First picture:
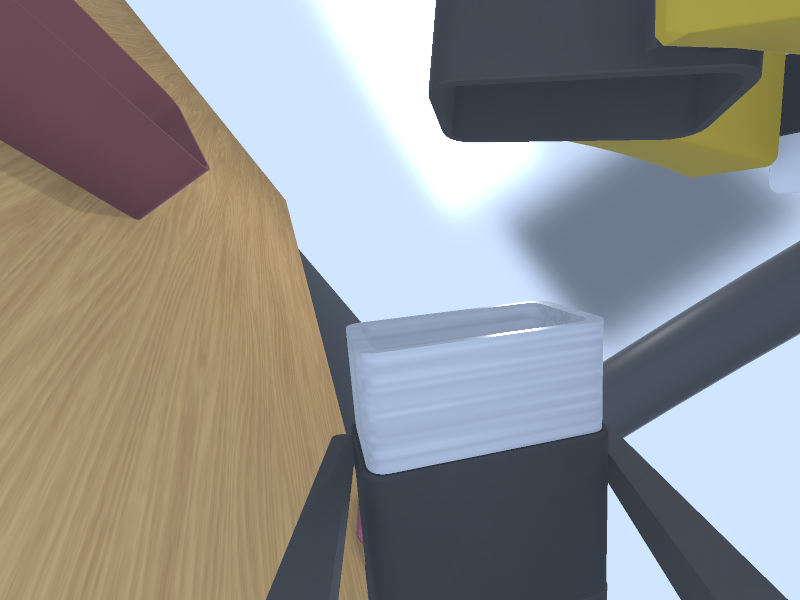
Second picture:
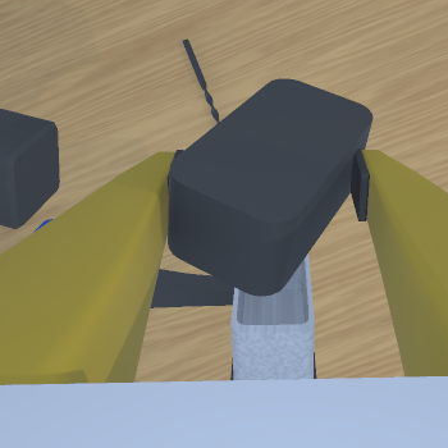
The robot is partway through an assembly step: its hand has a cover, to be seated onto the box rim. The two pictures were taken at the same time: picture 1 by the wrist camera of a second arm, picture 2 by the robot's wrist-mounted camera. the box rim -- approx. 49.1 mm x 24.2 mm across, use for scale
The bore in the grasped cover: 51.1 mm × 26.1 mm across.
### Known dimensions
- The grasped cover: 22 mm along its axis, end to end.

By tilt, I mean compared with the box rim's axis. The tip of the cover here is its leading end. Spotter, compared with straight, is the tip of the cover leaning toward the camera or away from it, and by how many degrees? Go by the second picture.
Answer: Away from the camera, 11°
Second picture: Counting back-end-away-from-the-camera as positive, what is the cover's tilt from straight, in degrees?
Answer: -11 degrees
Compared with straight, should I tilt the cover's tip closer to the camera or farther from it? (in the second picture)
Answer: Closer to the camera.
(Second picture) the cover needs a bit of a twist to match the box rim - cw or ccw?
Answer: ccw
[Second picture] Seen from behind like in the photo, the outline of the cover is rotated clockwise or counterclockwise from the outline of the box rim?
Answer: clockwise
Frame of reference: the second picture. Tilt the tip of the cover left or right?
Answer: Right
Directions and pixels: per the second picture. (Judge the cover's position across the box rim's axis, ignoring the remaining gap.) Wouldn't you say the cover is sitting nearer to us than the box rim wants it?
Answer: Yes
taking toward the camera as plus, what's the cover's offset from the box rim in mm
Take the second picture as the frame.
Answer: +24.1 mm
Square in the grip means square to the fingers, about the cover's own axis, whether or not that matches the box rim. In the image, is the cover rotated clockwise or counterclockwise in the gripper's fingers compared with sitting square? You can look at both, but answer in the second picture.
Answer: clockwise
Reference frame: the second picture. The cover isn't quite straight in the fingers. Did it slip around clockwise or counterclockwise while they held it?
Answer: It slipped around clockwise, 29 degrees.
